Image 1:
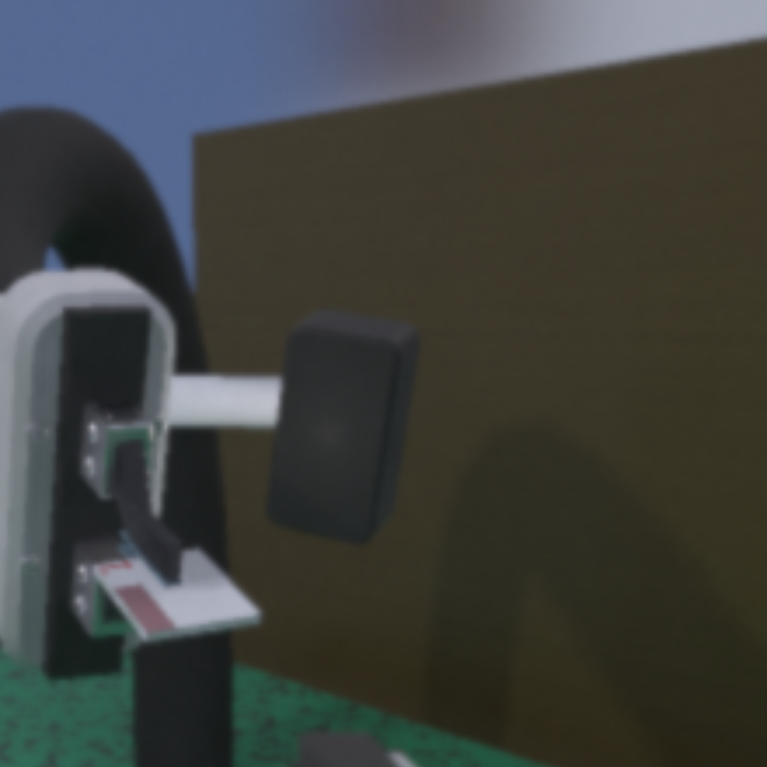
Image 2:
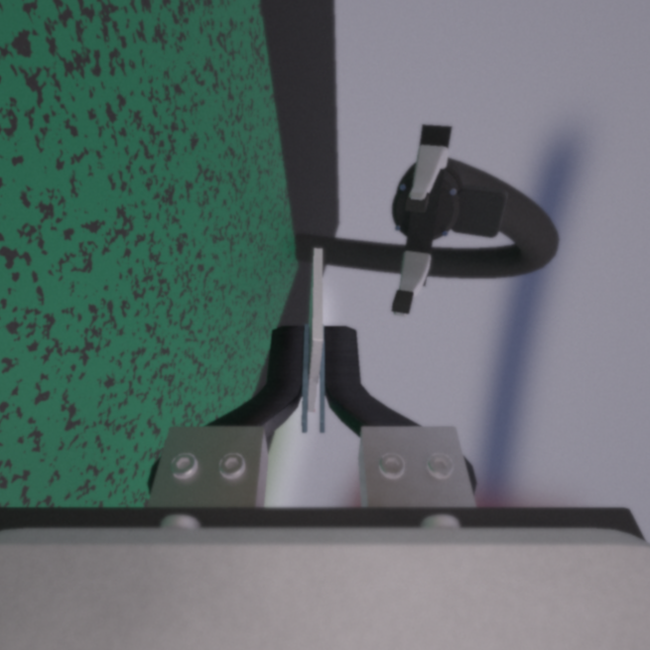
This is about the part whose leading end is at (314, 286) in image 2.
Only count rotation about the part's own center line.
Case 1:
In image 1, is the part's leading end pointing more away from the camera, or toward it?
toward
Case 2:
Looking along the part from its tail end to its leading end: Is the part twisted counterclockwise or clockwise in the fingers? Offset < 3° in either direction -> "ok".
clockwise
